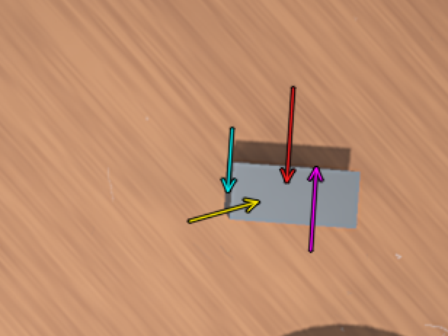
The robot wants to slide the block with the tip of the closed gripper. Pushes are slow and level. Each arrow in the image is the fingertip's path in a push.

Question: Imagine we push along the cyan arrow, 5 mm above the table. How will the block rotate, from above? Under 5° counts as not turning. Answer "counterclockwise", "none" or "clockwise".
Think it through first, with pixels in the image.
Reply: The push goes from (232, 128) to (227, 191).
In the image, it goes mostly down.
The center of mass is at (287, 192). Projected to the push's height, it's at (282, 190).
The push's line passes left of the center of mass.
Pushing down, left of the center of mass, turns it counterclockwise.
Answer: counterclockwise
